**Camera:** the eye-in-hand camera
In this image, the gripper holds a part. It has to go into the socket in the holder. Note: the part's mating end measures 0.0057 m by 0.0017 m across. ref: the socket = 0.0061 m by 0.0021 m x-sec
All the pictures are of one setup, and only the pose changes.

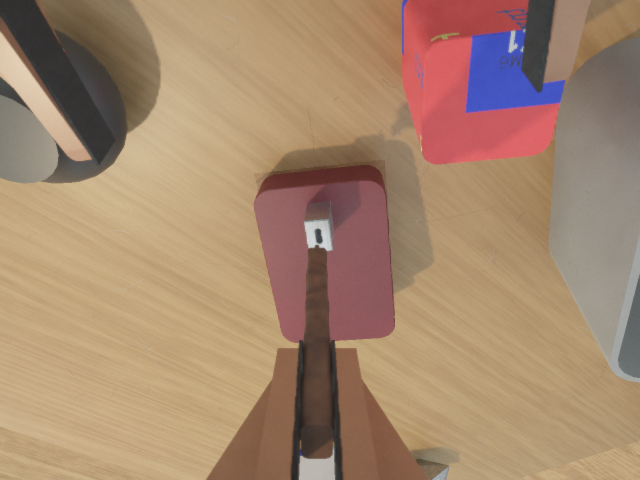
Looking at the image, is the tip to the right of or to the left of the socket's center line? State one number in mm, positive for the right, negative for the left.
0.0
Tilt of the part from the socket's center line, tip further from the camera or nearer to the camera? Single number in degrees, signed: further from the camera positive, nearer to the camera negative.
5
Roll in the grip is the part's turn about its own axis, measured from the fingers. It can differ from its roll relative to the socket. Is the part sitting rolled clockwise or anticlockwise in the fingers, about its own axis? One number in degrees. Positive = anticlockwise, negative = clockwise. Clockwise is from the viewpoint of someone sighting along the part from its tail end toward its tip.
0
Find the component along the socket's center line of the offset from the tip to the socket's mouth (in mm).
9.9 mm

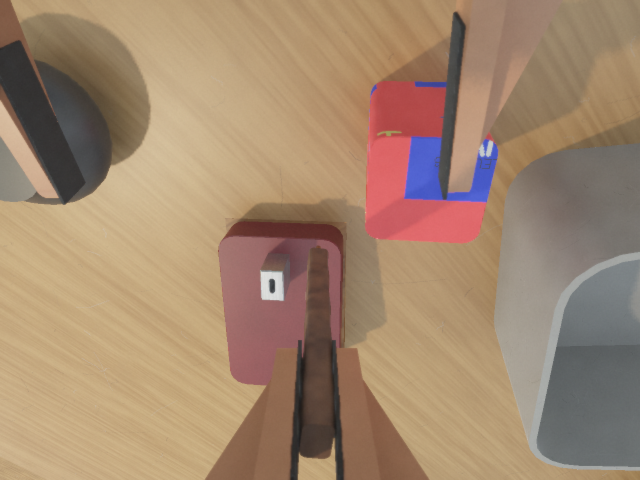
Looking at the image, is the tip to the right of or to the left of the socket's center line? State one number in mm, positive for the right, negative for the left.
11.5
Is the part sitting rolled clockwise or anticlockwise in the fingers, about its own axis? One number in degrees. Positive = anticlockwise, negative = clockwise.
-7
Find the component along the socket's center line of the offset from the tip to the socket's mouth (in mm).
10.4 mm

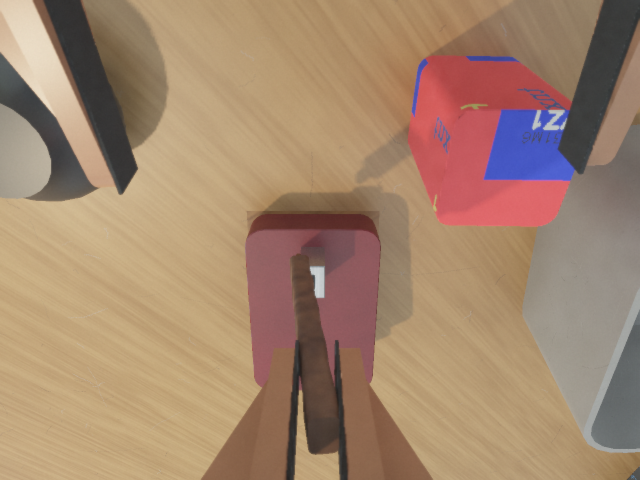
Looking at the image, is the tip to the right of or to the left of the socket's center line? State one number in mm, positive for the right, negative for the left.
-5.1
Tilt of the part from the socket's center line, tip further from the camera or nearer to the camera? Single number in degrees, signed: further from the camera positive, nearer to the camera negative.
4
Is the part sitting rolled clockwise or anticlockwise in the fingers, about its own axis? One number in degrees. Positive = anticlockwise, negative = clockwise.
0
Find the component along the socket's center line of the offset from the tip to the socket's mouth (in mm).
0.3 mm

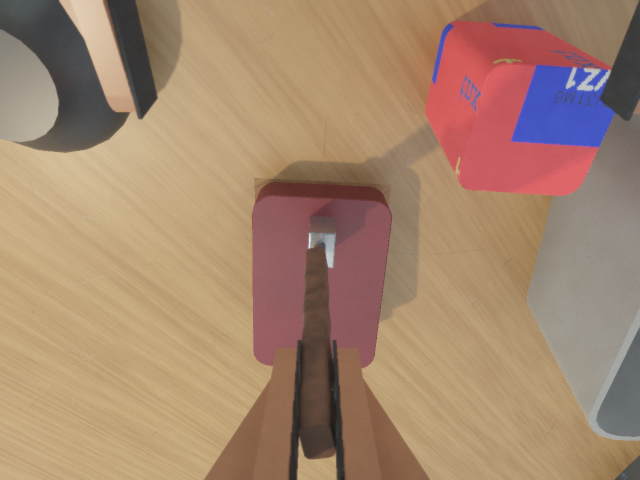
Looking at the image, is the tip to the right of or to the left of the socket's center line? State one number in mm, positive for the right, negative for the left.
-1.5
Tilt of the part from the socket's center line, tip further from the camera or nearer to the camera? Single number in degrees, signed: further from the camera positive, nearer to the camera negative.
0
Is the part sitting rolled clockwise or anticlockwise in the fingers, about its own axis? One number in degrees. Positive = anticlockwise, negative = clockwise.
10
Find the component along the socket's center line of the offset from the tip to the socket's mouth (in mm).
0.1 mm

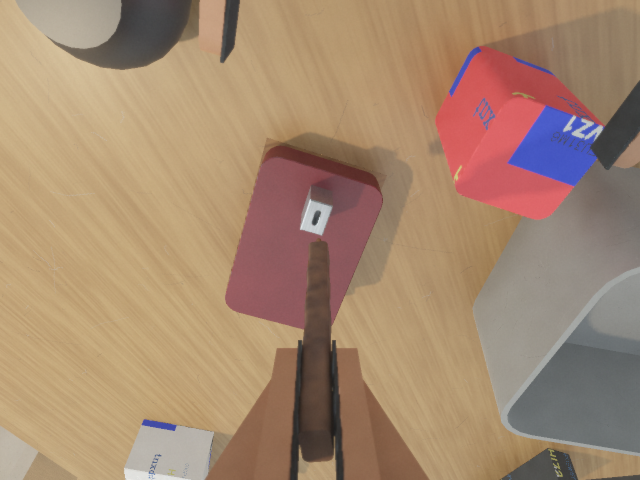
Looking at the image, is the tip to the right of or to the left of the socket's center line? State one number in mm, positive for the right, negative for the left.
1.2
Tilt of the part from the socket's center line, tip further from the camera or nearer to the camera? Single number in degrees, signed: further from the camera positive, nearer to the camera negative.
0
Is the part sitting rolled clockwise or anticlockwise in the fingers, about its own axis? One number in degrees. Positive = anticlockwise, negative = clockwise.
7
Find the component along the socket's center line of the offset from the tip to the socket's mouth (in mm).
18.3 mm

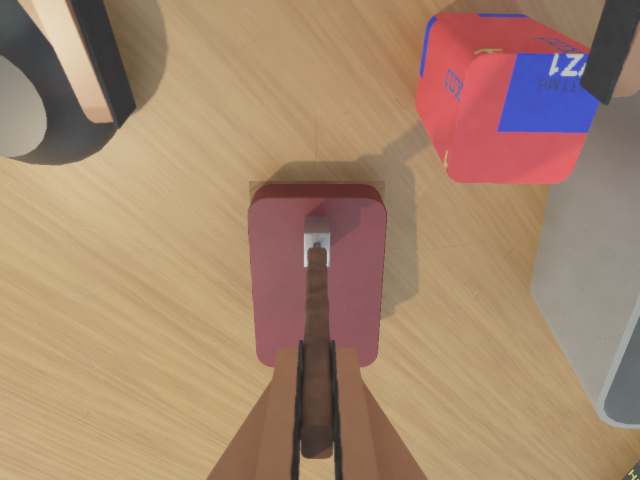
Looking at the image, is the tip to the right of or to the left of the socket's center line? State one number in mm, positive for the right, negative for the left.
0.0
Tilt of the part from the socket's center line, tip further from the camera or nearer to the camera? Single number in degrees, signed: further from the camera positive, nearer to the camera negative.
0
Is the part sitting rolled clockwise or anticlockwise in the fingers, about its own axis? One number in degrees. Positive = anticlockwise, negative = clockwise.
0
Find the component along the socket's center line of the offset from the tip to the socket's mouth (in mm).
0.1 mm

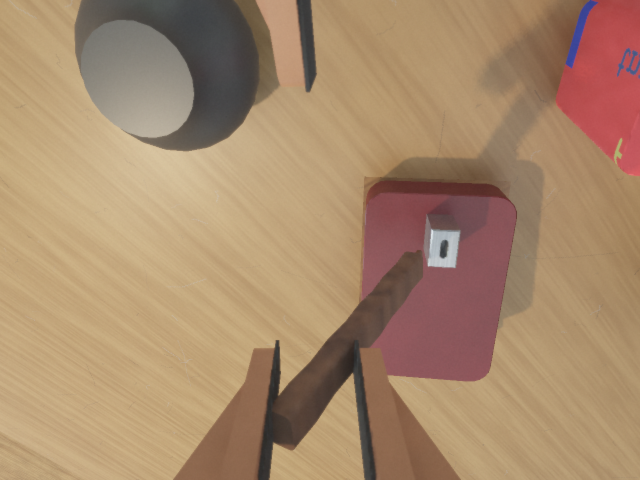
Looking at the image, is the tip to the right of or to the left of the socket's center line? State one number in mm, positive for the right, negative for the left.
-7.6
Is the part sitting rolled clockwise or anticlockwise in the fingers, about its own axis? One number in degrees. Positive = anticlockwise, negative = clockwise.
6
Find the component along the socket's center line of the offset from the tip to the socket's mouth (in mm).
0.5 mm

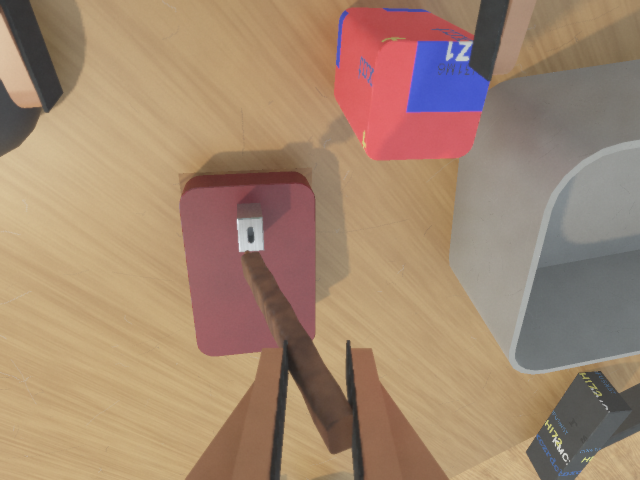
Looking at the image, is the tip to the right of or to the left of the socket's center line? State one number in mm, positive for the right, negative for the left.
-1.6
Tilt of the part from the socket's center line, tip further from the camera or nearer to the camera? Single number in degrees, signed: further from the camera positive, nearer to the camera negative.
0
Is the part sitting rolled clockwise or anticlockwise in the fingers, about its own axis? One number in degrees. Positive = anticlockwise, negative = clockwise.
5
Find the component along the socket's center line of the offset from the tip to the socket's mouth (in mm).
11.3 mm
